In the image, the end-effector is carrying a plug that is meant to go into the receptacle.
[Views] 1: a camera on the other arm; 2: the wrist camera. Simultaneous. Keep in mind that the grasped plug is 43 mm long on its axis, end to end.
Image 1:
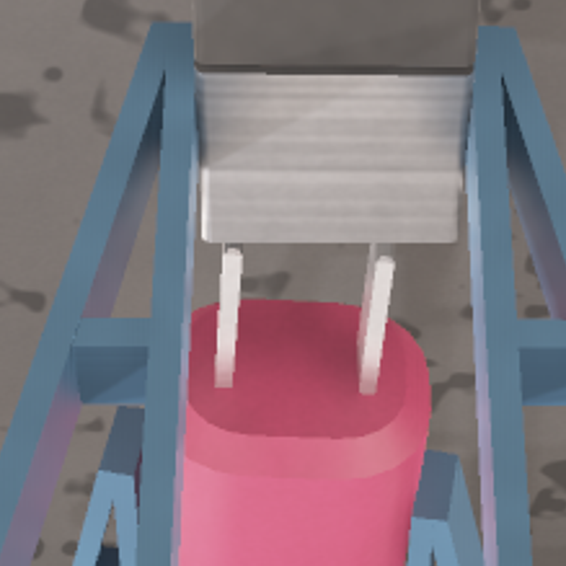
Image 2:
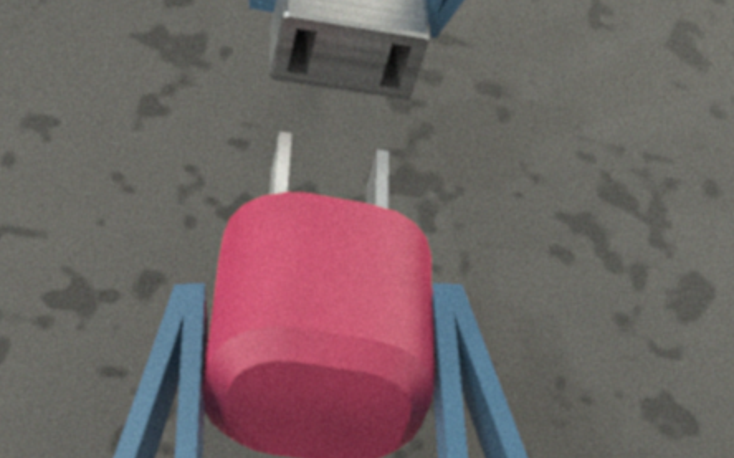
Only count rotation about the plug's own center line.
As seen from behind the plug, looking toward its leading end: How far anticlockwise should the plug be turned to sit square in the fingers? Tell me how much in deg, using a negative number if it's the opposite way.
10
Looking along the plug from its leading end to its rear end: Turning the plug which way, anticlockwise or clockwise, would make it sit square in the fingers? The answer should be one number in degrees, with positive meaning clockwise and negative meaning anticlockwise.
10
